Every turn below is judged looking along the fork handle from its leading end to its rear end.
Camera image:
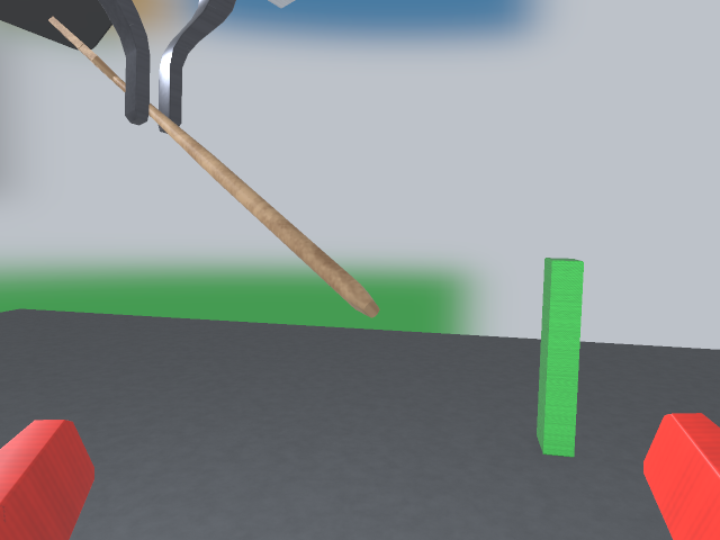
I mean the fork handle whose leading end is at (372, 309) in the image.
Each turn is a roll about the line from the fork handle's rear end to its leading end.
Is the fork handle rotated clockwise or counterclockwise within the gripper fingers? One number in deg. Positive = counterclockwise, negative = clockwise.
-27
